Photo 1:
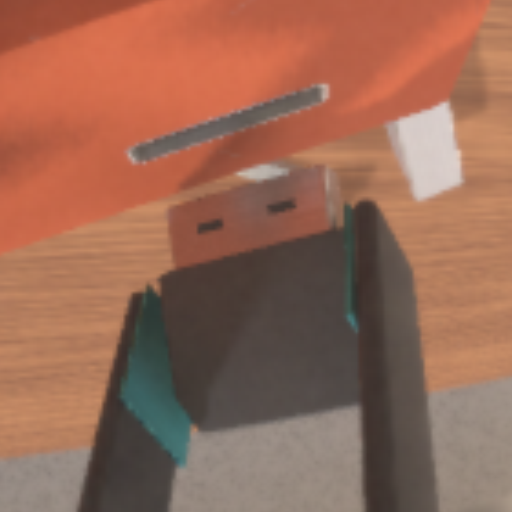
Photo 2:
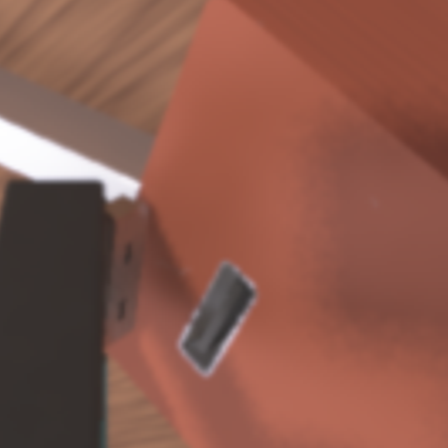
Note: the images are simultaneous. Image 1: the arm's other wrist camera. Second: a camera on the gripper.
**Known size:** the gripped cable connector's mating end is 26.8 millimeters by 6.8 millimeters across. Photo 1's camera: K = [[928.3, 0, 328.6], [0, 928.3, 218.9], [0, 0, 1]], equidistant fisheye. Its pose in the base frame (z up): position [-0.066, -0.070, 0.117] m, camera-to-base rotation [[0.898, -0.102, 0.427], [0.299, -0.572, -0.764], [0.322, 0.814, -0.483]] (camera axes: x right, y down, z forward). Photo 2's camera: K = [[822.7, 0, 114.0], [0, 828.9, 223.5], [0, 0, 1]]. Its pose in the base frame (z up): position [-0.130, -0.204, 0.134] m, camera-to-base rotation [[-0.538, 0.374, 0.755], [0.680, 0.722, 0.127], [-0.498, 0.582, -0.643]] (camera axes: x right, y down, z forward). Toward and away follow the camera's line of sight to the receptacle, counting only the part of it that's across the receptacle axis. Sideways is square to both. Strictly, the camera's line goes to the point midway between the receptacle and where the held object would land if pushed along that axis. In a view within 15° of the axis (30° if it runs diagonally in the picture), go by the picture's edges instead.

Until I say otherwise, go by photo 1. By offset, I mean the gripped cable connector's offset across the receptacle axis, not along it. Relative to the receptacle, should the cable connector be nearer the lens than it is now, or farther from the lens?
Nearer

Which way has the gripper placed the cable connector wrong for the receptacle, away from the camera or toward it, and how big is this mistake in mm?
Away from the camera, 17.9 mm.

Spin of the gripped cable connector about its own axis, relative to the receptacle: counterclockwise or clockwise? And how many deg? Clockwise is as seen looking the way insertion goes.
20° counterclockwise

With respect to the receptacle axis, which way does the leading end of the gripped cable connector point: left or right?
Right

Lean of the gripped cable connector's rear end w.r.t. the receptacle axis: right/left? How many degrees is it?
9° left

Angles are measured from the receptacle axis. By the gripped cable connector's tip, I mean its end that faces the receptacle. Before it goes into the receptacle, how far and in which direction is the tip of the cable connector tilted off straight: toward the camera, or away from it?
3° away from the camera

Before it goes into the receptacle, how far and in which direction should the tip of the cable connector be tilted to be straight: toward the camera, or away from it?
3° toward the camera
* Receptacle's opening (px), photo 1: (228, 123)
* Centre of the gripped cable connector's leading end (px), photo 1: (249, 190)
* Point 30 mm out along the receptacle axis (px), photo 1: (300, 334)
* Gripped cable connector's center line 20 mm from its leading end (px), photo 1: (270, 318)
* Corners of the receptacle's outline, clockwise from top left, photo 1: (127, 148), (324, 82), (323, 101), (137, 163)
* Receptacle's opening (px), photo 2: (215, 321)
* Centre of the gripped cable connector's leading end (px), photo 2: (127, 264)
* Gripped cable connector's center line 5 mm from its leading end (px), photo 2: (110, 274)
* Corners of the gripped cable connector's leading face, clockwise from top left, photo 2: (120, 191), (150, 205), (135, 332), (107, 316)
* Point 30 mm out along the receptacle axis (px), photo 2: (88, 410)
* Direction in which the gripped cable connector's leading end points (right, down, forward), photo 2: [0.65, -0.32, 0.69]
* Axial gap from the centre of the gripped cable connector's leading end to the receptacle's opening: 5.2 mm
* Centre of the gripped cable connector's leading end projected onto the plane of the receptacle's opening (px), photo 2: (148, 252)
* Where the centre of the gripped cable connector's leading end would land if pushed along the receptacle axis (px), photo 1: (238, 159)

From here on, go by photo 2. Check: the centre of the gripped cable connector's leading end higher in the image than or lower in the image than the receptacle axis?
Higher
